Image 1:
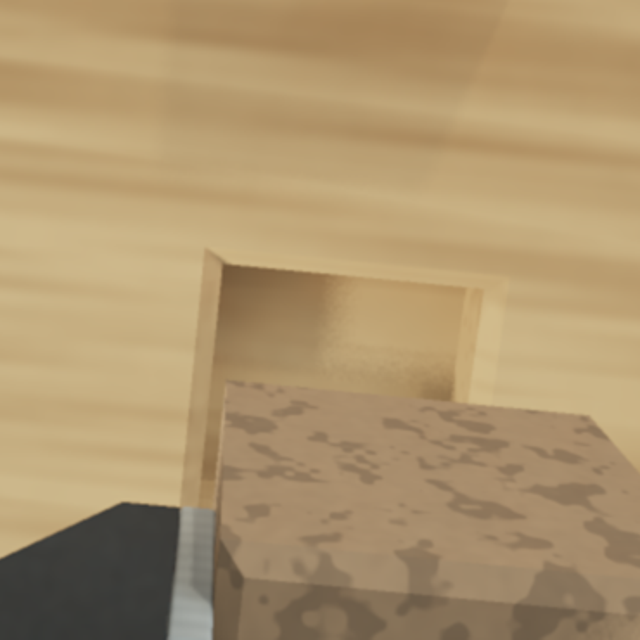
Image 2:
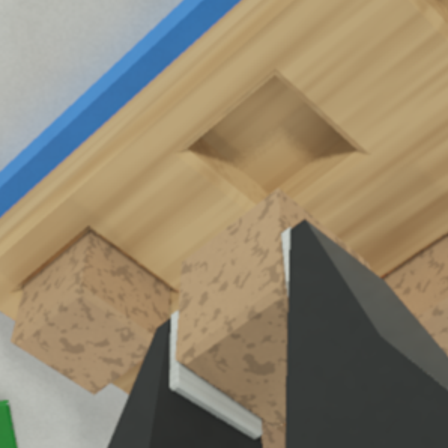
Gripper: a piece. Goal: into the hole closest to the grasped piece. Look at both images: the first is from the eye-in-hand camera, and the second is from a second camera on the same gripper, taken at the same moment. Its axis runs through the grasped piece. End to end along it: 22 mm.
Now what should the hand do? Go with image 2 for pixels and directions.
It's lined up and straight, so push it straight in.
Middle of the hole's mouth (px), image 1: (339, 407)
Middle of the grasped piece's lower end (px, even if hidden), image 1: (383, 559)
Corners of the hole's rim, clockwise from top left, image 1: (222, 267), (487, 293), (453, 542), (197, 518)
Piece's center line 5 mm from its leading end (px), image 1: (394, 602)
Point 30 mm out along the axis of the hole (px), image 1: (386, 586)
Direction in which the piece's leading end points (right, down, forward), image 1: [0.01, -0.17, 0.98]
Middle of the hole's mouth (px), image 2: (272, 154)
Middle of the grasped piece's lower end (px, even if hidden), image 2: (275, 258)
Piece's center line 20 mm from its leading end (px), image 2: (278, 354)
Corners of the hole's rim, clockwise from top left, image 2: (186, 153), (274, 79), (358, 154), (270, 221)
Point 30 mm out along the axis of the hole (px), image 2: (275, 270)
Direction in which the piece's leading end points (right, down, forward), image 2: [0.01, -0.64, 0.76]
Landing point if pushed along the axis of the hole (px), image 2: (272, 155)
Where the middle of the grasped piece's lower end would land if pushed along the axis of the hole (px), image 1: (342, 405)
